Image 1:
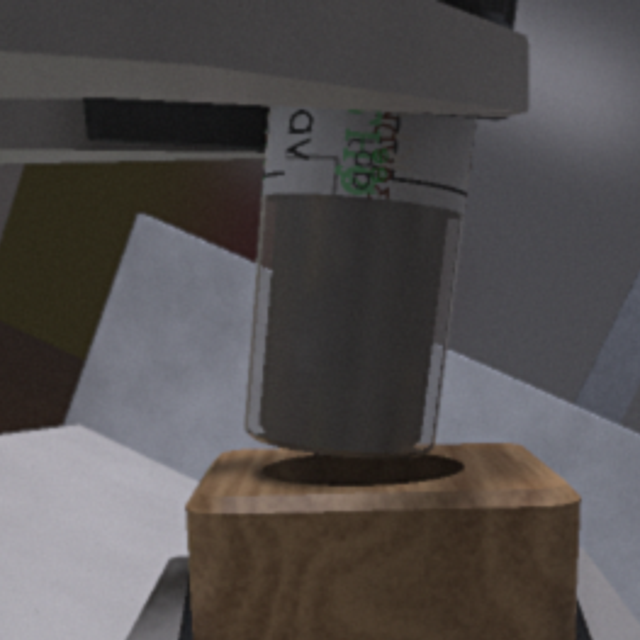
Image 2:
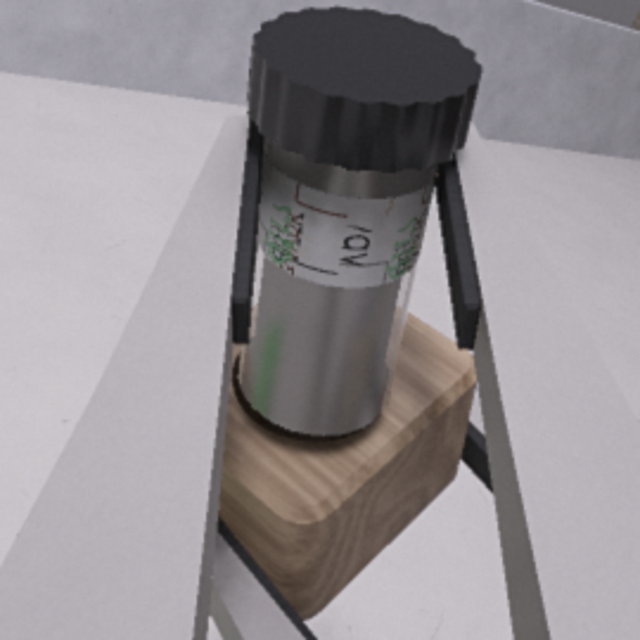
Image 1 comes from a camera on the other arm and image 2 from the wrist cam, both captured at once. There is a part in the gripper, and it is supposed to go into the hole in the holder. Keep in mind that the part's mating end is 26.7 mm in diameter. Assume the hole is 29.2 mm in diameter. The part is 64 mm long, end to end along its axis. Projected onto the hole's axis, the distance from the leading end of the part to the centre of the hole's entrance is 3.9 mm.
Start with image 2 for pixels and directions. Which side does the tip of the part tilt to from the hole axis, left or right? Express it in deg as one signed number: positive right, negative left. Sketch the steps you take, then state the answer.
Tip at [313, 383]
50 mm back along its center line: [353, 135]
If it were straight, that would be at [332, 152]
The difference has a component of 20.8 px right
At about 6.71 px/mm, that's 20.8 / 6.71 = 3.1 mm
Its rear end leans asin(3.1 / 50) = 4° that way, so its tip points left
So: -4
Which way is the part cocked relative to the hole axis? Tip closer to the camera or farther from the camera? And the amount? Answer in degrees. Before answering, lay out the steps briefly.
If it were straight, the part would be seen about 42° from end-on
It's seen about 48° from end-on
Its rear end leans 48 - 42 = 6° farther from the camera, so its tip points closer to the camera
So: closer, 6°
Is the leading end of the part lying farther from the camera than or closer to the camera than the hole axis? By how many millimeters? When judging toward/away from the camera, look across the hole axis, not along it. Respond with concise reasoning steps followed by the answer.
Image 2: tip at [313, 383], hole at [311, 377]
Image 1: tip at [338, 444], hole at [362, 467]
Let g be the gap along the axis, d the offset away from image 2's camera, and s the offset to the right in image 2
s ≈ 0.5 mm
In image 2 it looks -1.0 mm out along the axis: 0.67 g + 0.74 d = -1.0
In image 1 it looks 3.2 mm out along the axis: 0.99 g + 0.11 d - 0.13 s = 3.2
Solving: g = 3.8 mm, d = -4.8 mm
So: closer, 4.8 mm
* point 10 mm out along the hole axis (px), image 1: [361, 397]
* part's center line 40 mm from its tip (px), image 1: [369, 138]
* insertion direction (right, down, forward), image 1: [0.03, 0.96, 0.27]
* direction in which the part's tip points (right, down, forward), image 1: [-0.09, 0.96, 0.25]
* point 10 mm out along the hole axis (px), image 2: [314, 338]
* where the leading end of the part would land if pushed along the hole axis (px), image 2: [312, 398]
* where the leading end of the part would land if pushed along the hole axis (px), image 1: [339, 472]
